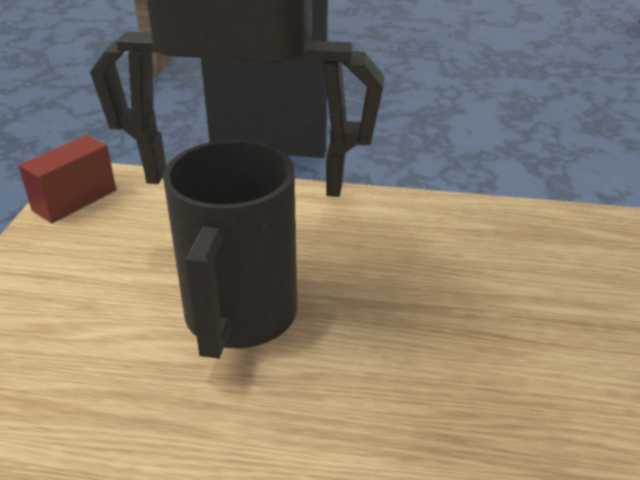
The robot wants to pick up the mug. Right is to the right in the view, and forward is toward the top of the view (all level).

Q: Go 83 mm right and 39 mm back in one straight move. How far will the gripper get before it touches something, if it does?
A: About 24 mm
